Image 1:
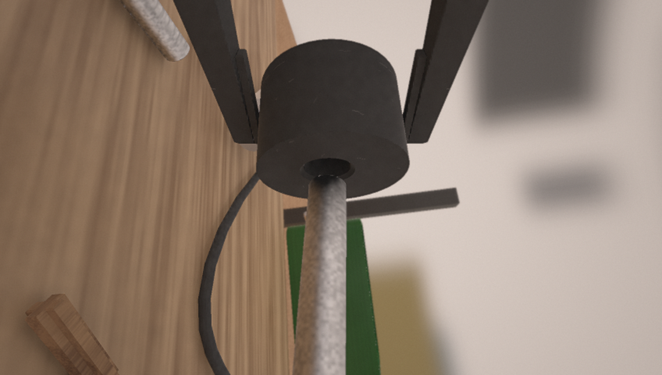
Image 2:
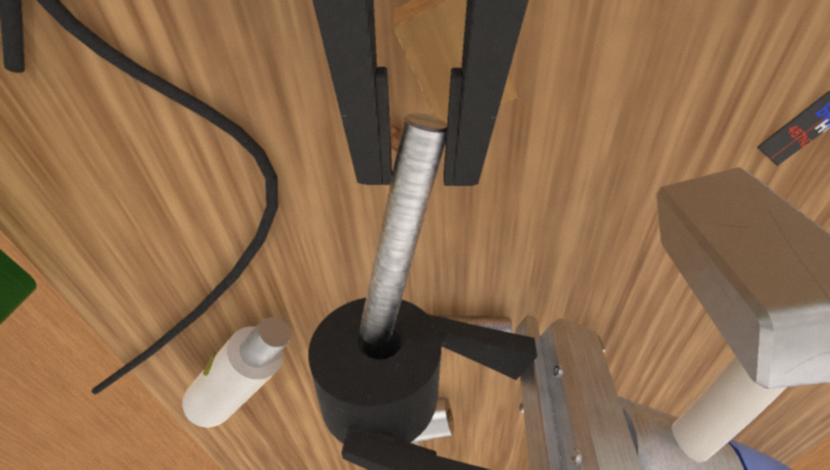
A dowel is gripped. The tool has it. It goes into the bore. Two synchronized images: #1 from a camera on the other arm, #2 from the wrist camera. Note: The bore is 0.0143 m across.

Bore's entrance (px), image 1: [327, 171]
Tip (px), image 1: [327, 184]
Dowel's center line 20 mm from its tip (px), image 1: [324, 245]
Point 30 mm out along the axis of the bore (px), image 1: [331, 273]
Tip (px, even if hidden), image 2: [375, 333]
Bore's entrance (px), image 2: [381, 340]
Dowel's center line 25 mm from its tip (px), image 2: [388, 279]
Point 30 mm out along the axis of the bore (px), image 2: [377, 277]
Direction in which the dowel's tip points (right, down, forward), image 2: [-0.22, 0.81, 0.55]
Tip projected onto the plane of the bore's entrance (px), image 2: [376, 339]
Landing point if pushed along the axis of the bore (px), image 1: [327, 174]
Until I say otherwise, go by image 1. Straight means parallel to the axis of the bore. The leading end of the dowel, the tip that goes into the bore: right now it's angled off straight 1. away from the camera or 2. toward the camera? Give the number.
1
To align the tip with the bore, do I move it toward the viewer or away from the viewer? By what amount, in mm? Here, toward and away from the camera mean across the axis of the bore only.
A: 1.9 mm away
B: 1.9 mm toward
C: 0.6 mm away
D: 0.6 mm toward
B
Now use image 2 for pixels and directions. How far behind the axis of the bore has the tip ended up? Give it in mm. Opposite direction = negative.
0.6
